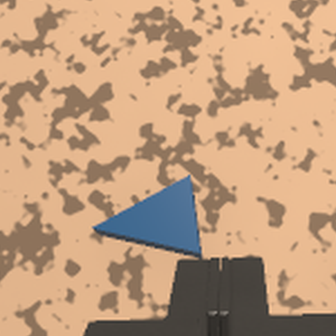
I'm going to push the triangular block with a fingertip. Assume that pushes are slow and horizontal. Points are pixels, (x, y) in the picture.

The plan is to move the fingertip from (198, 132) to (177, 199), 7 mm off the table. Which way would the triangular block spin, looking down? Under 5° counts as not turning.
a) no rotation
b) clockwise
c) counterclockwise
b
